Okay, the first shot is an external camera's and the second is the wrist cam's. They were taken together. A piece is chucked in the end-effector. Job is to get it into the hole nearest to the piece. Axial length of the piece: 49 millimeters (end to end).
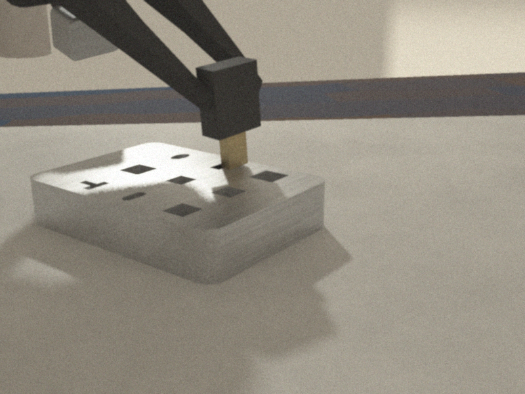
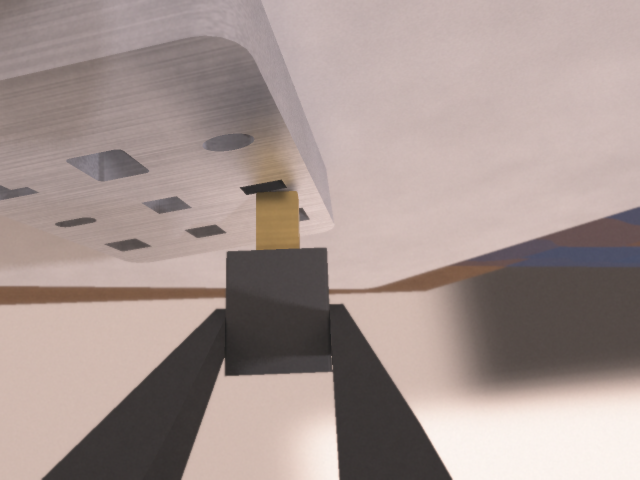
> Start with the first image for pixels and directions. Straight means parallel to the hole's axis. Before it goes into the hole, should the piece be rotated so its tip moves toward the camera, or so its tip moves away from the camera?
It should be rotated so its tip moves toward the camera.
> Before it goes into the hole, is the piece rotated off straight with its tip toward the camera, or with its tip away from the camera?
It's rotated with its tip away from the camera.
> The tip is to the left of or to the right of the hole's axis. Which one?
right
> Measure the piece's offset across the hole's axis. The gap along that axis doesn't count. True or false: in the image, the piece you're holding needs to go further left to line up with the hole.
True
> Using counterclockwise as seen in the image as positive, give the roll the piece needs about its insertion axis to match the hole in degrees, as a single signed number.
8.5
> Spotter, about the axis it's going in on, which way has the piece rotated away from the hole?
Clockwise
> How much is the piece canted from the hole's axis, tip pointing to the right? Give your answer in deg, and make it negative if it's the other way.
3.3
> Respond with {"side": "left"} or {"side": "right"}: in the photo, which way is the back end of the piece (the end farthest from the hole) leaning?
{"side": "left"}
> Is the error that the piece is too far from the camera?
No
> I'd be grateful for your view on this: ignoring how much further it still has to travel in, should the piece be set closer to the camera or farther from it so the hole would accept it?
farther
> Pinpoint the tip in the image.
[234, 165]
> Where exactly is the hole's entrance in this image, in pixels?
[222, 165]
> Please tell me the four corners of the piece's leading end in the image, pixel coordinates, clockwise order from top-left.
[222, 167], [239, 160], [247, 163], [230, 169]
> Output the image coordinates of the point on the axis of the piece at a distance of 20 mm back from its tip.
[231, 125]
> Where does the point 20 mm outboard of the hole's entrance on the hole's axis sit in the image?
[221, 125]
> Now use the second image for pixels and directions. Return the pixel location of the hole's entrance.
[263, 187]
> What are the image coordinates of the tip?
[277, 195]
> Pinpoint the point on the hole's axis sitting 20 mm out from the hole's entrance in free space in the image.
[270, 257]
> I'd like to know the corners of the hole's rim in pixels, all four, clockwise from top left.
[239, 187], [281, 179], [287, 187], [246, 195]
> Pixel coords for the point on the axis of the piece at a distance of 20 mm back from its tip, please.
[278, 263]
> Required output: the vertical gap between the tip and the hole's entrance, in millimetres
0.7
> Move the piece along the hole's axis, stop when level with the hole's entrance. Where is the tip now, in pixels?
[277, 192]
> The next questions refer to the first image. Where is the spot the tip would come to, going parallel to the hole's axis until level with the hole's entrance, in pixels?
[234, 166]
